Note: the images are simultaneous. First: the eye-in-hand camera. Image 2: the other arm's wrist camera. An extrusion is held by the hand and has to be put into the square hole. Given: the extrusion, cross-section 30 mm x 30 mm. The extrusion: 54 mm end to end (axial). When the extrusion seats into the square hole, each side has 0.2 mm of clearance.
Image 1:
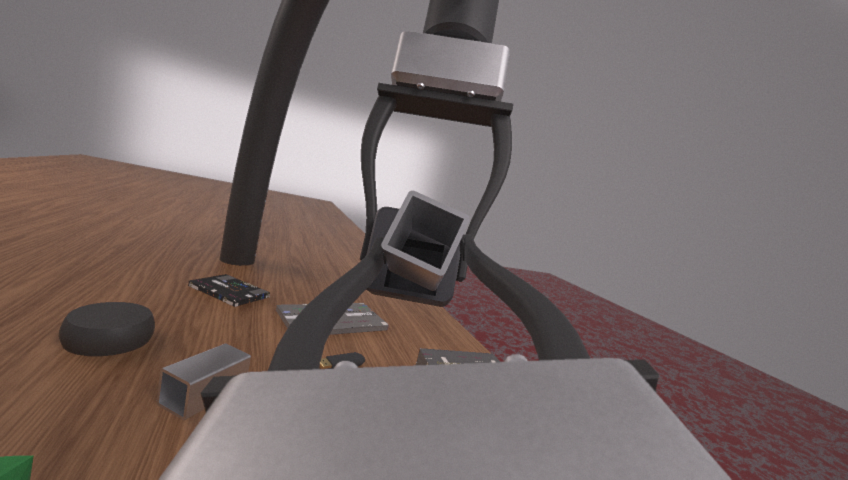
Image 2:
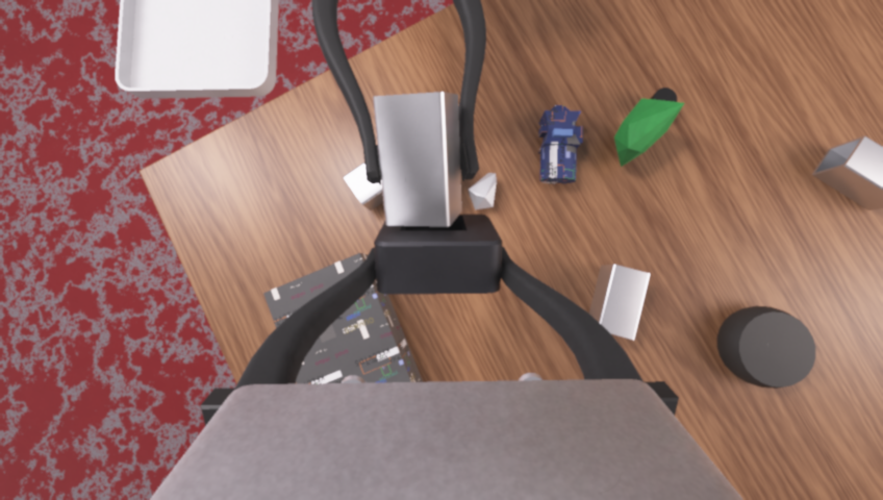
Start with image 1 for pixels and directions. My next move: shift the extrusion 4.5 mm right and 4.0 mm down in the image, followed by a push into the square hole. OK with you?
Not yet. That move goes the wrong way. Swing the extrusion's back end 3° left, pivoting on its leading end. Roll it 15° counterclockwise, as seen from its back end. Shift the extrusion 4.5 mm left and 4.0 mm down in the image. Then slide it straight in.
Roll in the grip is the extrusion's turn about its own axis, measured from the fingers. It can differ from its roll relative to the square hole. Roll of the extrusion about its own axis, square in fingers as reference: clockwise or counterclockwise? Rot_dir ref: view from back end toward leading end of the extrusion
Clockwise
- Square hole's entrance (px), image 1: (414, 265)
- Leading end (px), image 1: (422, 257)
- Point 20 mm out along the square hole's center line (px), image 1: (413, 258)
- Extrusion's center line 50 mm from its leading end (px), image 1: (425, 233)
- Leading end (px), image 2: (425, 217)
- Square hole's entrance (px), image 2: (433, 222)
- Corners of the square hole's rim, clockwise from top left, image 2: (404, 215), (462, 215), (467, 230), (399, 230)
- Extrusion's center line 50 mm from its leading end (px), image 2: (418, 104)
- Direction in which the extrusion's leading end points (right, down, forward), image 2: [0.05, 0.94, 0.33]
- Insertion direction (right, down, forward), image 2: [0.00, 0.95, 0.32]
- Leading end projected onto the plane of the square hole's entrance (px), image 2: (425, 224)
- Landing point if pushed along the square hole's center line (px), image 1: (422, 258)
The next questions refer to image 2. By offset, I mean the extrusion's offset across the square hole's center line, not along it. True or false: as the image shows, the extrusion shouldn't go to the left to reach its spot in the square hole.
True
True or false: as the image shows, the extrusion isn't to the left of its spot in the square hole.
False
